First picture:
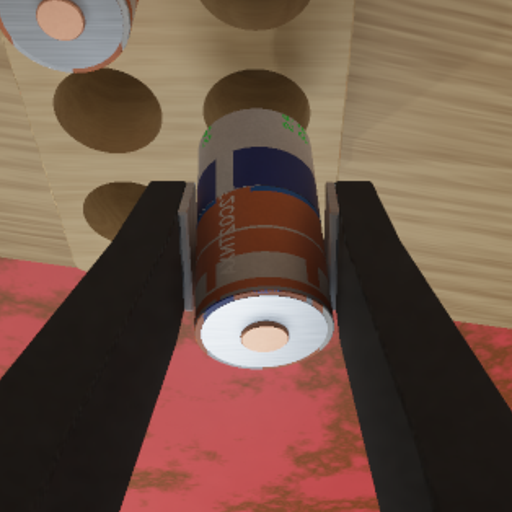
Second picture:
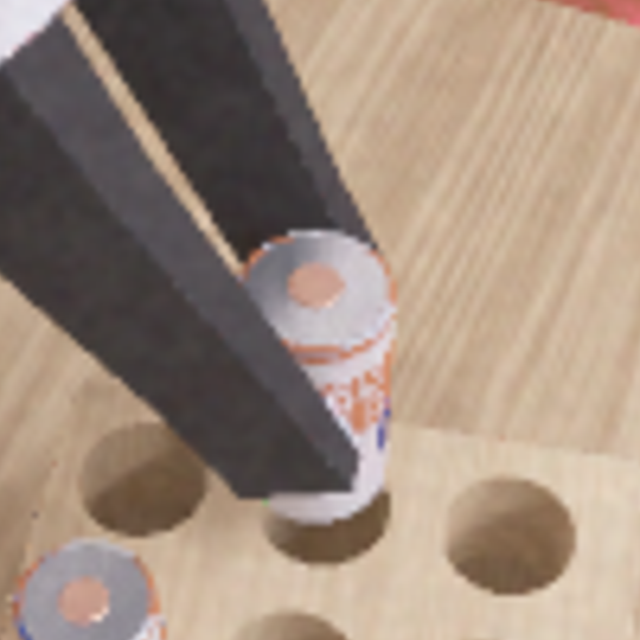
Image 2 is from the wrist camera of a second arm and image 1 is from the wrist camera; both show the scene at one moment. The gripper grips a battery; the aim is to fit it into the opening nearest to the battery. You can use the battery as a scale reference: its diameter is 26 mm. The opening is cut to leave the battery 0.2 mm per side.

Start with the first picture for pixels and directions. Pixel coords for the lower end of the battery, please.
(254, 152)
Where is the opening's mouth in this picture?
(256, 114)
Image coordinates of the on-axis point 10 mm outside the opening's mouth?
(255, 141)
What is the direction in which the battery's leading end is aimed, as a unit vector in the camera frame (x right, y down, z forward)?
[-0.06, -0.76, 0.65]
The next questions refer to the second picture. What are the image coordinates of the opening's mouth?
(323, 506)
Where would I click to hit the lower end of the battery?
(315, 464)
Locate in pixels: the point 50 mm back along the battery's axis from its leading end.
(316, 288)
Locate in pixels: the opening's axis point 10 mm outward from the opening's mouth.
(323, 480)
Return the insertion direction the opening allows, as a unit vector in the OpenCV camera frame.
[0.02, 0.49, 0.87]
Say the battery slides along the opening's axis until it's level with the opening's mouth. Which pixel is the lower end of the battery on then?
(317, 505)
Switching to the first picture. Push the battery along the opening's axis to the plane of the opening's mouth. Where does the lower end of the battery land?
(256, 110)
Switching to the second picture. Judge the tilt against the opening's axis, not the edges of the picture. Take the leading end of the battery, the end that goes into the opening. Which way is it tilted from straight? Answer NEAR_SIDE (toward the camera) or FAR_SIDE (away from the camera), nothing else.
NEAR_SIDE
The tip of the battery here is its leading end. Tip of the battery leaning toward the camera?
Yes
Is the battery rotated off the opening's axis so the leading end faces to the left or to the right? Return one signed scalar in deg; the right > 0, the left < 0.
-1.1
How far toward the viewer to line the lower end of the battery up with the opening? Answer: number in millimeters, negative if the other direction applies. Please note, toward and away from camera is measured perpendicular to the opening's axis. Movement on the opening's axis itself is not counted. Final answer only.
0.2
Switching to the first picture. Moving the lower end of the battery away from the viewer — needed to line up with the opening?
Yes
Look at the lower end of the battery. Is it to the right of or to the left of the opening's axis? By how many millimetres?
Left, 0.1 mm
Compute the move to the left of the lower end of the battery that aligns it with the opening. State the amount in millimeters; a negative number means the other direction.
-0.1
